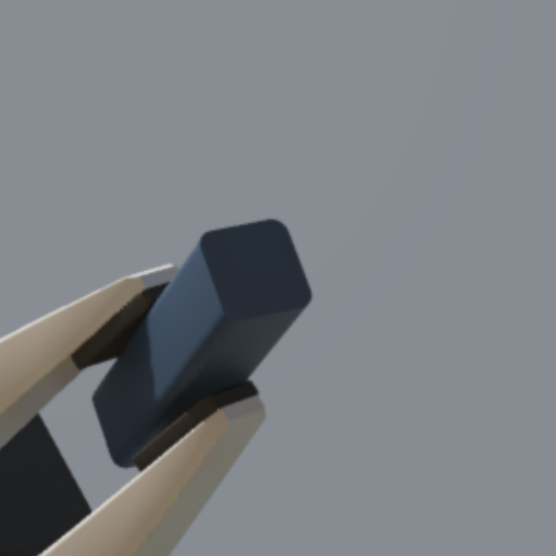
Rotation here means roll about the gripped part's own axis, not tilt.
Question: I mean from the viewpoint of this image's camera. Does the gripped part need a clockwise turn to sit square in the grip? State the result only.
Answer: No
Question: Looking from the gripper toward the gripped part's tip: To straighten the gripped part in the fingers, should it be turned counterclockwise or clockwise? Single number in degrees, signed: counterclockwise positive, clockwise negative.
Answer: -14
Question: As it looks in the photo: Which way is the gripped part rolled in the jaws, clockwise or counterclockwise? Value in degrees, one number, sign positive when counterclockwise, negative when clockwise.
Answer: -14
